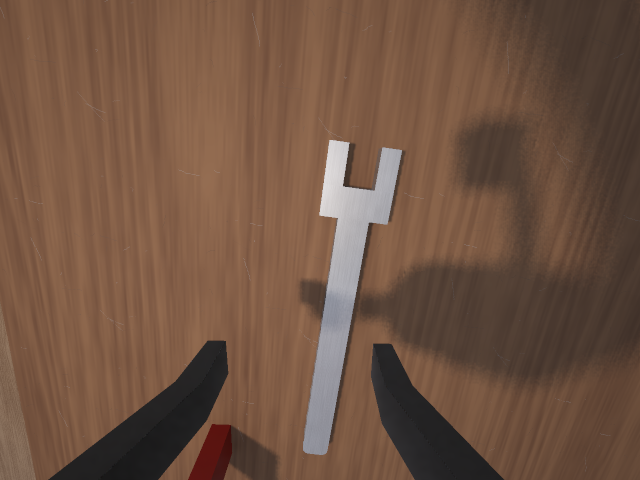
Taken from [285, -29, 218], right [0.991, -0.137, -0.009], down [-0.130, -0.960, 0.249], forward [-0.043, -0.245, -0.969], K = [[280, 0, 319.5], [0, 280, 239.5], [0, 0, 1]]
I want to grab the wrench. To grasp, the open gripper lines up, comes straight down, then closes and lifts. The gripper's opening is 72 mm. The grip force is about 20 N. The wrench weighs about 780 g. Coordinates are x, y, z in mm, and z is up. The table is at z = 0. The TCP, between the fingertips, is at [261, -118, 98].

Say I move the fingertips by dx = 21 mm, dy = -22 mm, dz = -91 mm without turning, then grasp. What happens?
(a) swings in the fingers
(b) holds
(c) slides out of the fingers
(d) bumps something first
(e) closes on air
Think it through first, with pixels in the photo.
Open fingertips: [294, 304] and [381, 306]
Their height above the table: 7 mm
Way in: clear.
The fingers overlap it by 7 mm from their tips.
Width at the pads: 25 mm
Once gripped, the pads press on it about 5° from head-on.
Weight: about 780 g
Center of mass: [338, 304], 1 mm horizontally from the middle of where it's gripped
The pads can hold that.
Answer: b

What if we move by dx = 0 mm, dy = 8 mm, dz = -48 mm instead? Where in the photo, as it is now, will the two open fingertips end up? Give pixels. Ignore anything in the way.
[248, 299] and [358, 301]

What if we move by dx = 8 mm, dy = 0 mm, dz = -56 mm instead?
[265, 303] and [370, 305]
